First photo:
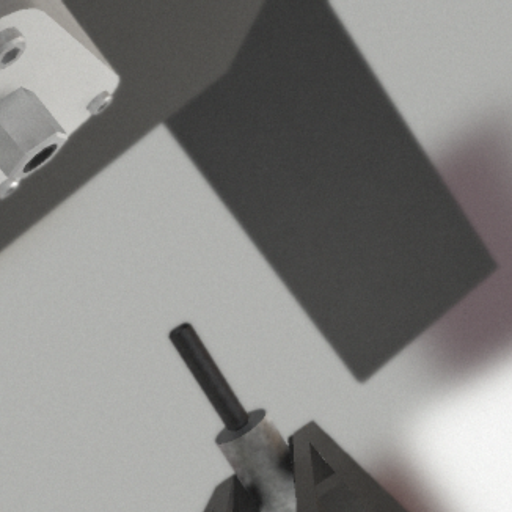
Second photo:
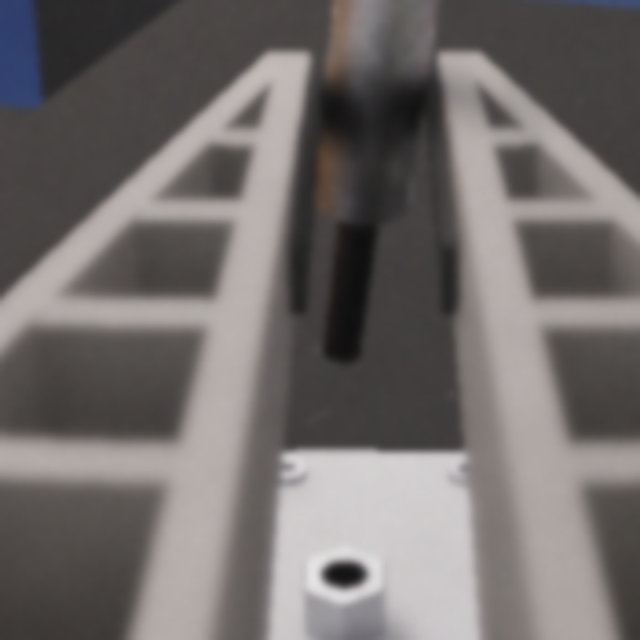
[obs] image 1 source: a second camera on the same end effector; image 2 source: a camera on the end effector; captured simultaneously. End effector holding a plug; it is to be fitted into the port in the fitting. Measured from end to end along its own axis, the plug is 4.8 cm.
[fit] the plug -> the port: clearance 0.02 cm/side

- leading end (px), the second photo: (341, 357)
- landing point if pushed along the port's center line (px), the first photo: (38, 157)

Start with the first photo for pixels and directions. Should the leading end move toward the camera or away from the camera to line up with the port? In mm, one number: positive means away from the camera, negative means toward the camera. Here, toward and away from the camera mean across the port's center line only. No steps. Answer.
1

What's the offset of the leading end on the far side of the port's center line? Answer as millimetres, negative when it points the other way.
-1
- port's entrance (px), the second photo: (344, 574)
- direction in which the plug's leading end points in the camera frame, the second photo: [-0.12, 0.91, 0.40]
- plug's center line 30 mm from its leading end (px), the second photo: (376, 85)
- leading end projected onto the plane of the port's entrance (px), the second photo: (344, 579)
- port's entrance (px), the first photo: (40, 158)
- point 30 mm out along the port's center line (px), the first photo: (179, 327)
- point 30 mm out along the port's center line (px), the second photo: (341, 349)
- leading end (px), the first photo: (177, 326)

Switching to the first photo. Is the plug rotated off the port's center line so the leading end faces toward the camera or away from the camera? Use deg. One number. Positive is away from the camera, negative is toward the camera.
1

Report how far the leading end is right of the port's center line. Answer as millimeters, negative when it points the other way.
0

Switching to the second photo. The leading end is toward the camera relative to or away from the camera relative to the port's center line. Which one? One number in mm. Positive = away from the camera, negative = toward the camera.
-1
